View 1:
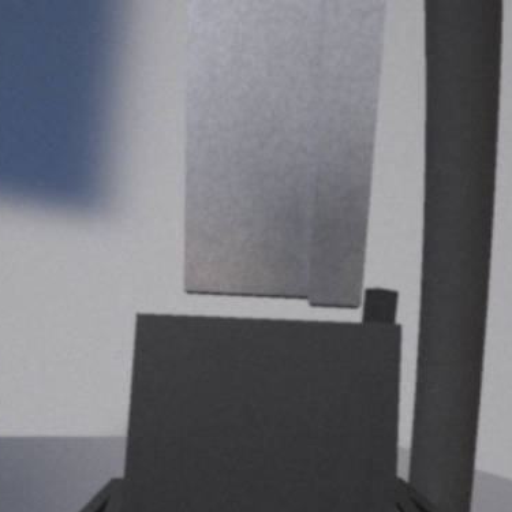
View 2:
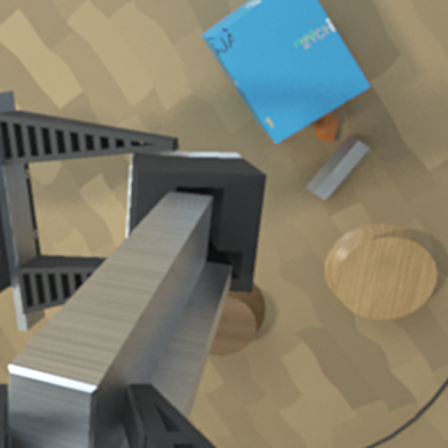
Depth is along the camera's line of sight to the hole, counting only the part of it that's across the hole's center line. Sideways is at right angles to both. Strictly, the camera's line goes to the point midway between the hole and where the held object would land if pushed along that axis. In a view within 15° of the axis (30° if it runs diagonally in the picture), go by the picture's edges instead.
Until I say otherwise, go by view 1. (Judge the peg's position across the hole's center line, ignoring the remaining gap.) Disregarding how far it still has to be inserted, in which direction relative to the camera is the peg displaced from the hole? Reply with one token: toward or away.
toward
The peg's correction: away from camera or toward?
Away from the camera.
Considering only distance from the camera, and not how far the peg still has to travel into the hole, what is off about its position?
It is too close to the camera
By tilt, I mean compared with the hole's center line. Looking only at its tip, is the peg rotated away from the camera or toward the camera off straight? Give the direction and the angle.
Away from the camera, 18°
